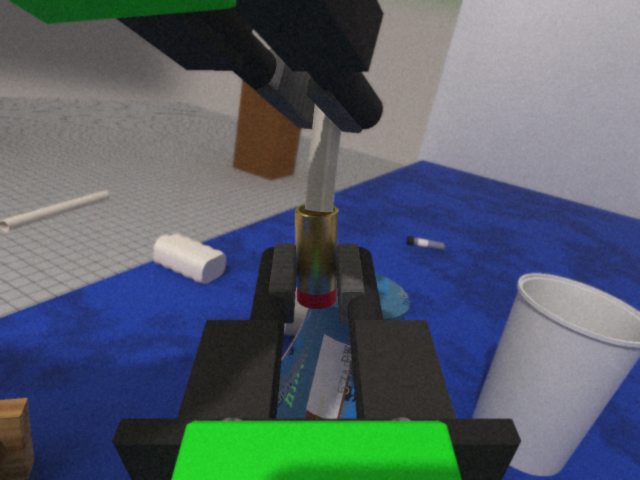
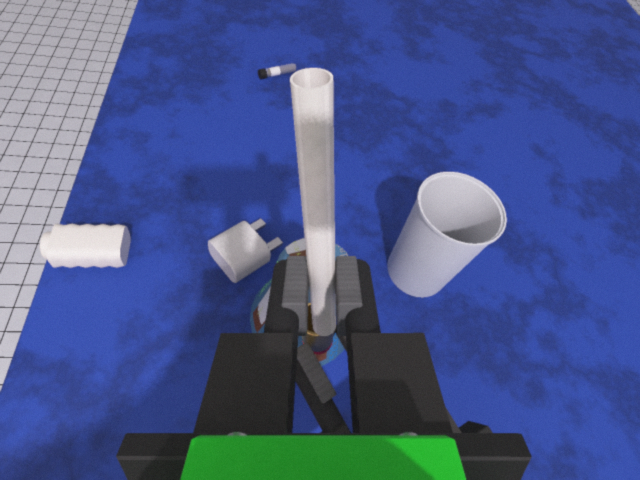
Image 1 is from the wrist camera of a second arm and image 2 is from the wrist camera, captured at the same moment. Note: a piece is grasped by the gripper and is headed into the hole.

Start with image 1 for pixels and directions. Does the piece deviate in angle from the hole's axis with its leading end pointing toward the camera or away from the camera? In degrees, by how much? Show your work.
If it were straight, the piece would be seen about 71° from end-on
It's seen about 84° from end-on
Its tail end leans 84 - 71 = 13° away from the camera, so its leading end points toward the camera
Answer: Toward, 13°

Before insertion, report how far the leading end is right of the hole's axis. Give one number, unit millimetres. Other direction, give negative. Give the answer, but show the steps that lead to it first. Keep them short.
Leading end at x=318, y=210, hole at x=316, y=209
Gap along the axis ≈ 1.3 mm
Pushed straight in, it lands at x=318, y=213
Its miss has a component of 2.1 px right
Scale that way ≈ 2.82 px/mm
Offset = 2.1 / 2.82 = 0.7 mm
Answer: 0.7

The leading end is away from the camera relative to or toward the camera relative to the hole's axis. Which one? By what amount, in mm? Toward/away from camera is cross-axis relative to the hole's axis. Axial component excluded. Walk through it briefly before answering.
Image 1: leading end at x=318, y=210, hole at x=316, y=209
Image 2: leading end at x=324, y=325, hole at x=316, y=317
Let g be the gap along the axis, d the offset away from image 1's camera, and s the offset to the right in image 1
s ≈ 0.7 mm
In image 1 it looks -0.3 mm out along the axis: 0.95 g + 0.32 d = -0.3
In image 2 it looks -3.5 mm out along the axis: 0.29 g + 0.84 d + 0.45 s = -3.5
Solving: g = 1.4 mm, d = -5.0 mm
Answer: Toward, 5.0 mm

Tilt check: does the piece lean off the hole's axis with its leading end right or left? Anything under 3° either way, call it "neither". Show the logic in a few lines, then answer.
Leading end at x=318, y=210
20 mm back along its center line: x=324, y=151
If it were straight, that would be at x=318, y=152
The difference has a component of 5.9 px right
At about 2.99 px/mm, that's 5.9 / 2.99 = 2.0 mm
Its tail end leans asin(2.0 / 20) = 6° that way, so its leading end points left
Answer: Left
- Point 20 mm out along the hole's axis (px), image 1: x=316, y=153
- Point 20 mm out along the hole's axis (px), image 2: x=316, y=302
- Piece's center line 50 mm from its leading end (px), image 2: x=320, y=250
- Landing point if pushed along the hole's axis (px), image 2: x=324, y=326

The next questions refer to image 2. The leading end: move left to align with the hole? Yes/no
Yes

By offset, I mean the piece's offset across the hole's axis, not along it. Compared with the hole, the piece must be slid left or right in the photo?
Left

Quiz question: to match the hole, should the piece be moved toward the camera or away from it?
Away from it

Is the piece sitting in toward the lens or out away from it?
in
